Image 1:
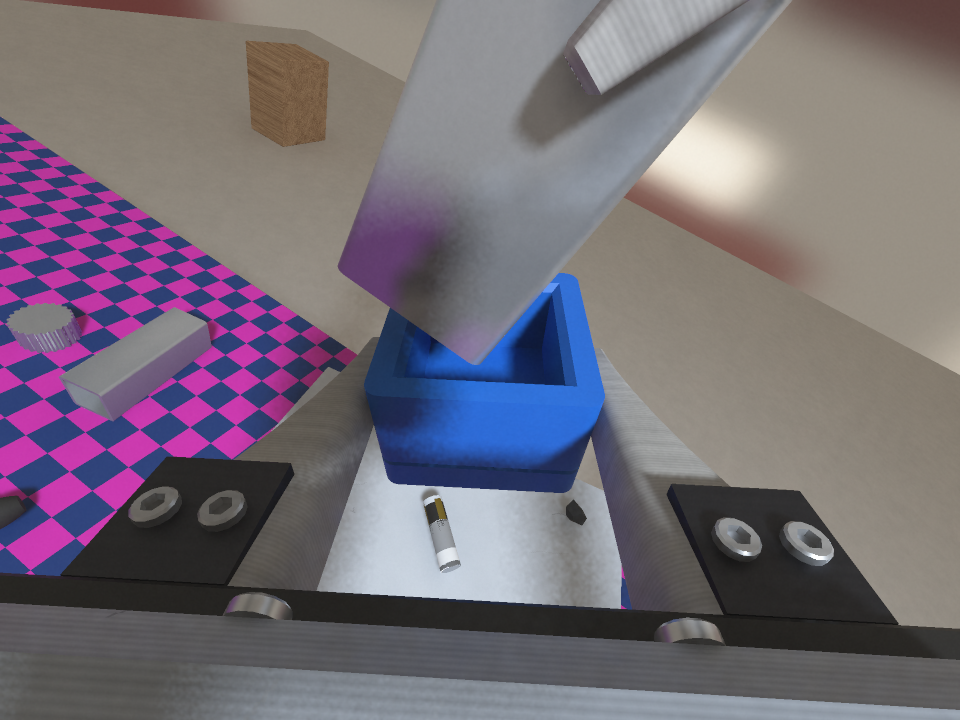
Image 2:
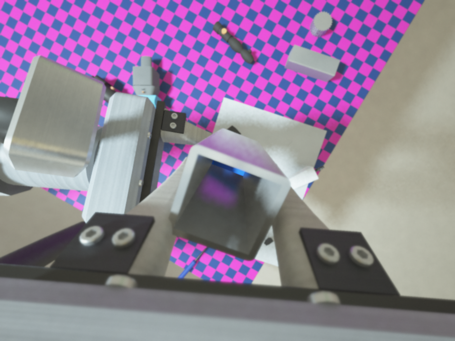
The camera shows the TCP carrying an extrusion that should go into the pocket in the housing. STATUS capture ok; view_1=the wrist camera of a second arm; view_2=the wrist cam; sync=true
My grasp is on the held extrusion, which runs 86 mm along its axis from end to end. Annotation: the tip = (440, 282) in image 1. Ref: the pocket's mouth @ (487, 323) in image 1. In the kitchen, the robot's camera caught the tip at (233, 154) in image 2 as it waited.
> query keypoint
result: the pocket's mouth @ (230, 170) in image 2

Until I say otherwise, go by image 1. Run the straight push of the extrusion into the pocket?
No. Swing the extrusion's back end 28° to the left and 4° further from the camera, pivoting on its tip. Twist it 17° anticlockwise, as seen from its back end. Shift the extrusion 9.7 mm to the right and 2.0 mm nearer to the camera. Then push it straight in.

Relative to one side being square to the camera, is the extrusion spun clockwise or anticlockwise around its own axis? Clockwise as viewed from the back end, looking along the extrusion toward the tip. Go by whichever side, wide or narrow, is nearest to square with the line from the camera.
Clockwise

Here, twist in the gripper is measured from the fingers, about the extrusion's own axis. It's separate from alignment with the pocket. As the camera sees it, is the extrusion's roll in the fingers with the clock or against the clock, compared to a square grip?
with the clock
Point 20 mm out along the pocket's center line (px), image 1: (491, 235)
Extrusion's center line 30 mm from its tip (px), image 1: (526, 141)
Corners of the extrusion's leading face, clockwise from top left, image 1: (332, 266), (410, 214), (517, 293), (478, 369)
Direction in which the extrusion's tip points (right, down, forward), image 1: [-0.50, 0.59, 0.64]
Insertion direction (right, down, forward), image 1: [-0.03, 0.72, 0.69]
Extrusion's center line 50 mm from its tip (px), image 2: (230, 173)
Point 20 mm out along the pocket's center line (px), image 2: (231, 163)
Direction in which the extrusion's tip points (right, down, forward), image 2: [0.06, -0.27, 0.96]
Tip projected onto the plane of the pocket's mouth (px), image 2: (232, 157)
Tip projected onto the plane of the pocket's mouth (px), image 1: (441, 317)

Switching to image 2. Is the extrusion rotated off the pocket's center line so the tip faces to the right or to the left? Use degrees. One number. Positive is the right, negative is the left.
1

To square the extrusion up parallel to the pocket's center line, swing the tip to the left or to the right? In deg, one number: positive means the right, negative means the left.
-1
